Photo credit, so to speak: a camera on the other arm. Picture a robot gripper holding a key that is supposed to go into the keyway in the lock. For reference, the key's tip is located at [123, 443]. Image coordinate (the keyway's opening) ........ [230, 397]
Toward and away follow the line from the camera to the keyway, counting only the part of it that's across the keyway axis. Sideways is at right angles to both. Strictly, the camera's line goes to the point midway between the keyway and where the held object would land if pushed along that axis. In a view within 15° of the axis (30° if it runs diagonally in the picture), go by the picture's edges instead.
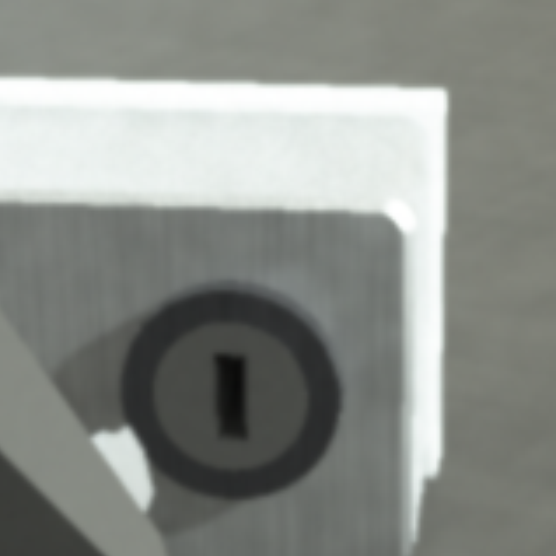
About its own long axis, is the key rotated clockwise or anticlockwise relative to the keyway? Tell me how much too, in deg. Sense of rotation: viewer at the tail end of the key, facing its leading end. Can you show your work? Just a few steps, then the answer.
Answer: Across its leading end, its midline runs from [116, 432] to [130, 455]
Matched to the keyway, that would run from [122, 430] to [124, 456]
So it's rolled about 29° anticlockwise
Answer: Anticlockwise, 29 degrees
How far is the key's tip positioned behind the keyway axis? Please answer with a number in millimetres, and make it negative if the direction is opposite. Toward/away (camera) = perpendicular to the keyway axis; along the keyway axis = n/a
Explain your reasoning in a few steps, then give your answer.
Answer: Leading end at [123, 443], keyway at [230, 397]
Gap along the axis ≈ 27.4 mm
Pushed straight in, it lands at [175, 317]
Its miss has a component of 54.0 px toward the viewer
Scale that way ≈ 11.55 px/mm
Offset = 54.0 / 11.55 = 4.7 mm
Answer: -4.7
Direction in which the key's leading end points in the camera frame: [0.06, -0.49, 0.87]
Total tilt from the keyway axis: 0 degrees
